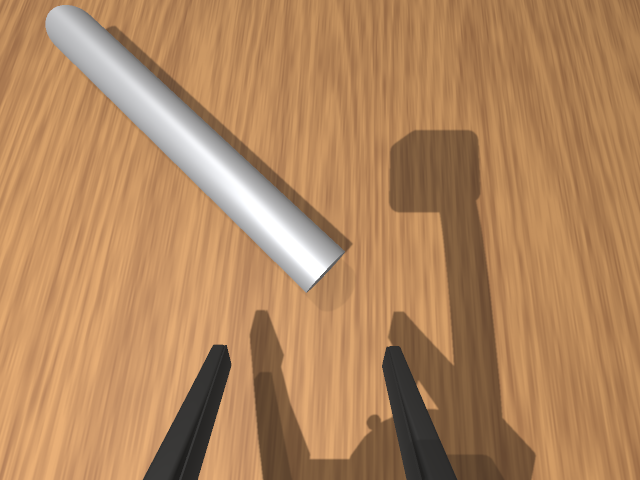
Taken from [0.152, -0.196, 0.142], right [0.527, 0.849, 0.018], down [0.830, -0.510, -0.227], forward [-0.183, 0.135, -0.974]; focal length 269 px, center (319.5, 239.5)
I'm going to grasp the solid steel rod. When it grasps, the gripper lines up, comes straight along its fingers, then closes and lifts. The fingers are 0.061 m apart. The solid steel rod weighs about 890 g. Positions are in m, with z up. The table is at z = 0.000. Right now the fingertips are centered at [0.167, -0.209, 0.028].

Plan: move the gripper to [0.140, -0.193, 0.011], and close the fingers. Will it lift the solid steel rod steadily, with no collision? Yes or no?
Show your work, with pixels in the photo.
Open fingertips: [244, 277] and [370, 279]
Their height above the table: 0.011 m
Way in: clear.
The fingers overlap it by 0.011 m from their tips.
They meet a corner or a slope.
That's too steep for friction to hold.
Answer: No

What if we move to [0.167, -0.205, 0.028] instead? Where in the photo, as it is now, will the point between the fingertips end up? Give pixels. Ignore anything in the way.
[315, 349]

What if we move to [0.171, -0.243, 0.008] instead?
[248, 396]

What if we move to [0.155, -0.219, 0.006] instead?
[278, 333]

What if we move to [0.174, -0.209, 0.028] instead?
[315, 371]
